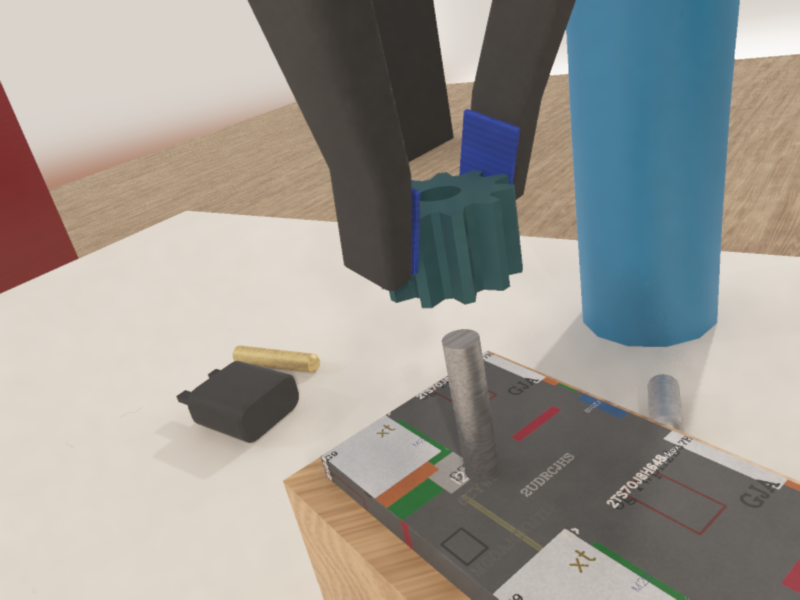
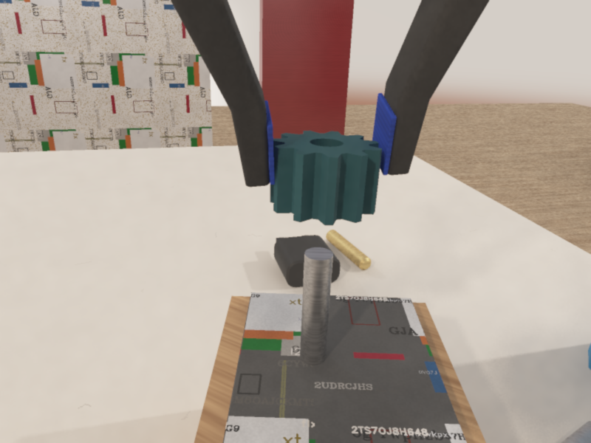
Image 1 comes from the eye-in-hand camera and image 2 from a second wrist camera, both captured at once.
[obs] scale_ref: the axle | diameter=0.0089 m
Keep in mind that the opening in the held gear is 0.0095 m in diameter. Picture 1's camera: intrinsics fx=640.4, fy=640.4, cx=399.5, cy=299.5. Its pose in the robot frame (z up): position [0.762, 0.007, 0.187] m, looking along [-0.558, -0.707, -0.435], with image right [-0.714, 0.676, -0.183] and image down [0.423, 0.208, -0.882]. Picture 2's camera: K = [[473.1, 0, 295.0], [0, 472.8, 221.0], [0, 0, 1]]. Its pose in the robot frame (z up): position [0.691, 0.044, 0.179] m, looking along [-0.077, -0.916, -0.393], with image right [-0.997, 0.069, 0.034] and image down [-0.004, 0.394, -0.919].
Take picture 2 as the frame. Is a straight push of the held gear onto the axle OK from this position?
Yes. It's lined up and straight, so guide it straight on.
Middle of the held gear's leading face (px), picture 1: (451, 274)
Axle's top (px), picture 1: (460, 338)
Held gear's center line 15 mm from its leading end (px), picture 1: (440, 210)
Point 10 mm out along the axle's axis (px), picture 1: (454, 300)
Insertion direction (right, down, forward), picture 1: [0.18, 0.88, 0.43]
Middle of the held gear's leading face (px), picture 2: (322, 204)
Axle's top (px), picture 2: (318, 253)
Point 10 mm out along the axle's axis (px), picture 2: (320, 224)
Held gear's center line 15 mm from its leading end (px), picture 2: (325, 155)
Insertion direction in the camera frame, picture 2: [-0.03, 0.92, 0.39]
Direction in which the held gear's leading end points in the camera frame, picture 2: [-0.04, 0.92, 0.39]
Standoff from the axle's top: 16.5 mm
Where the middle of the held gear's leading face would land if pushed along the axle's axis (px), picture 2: (319, 254)
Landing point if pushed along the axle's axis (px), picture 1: (461, 338)
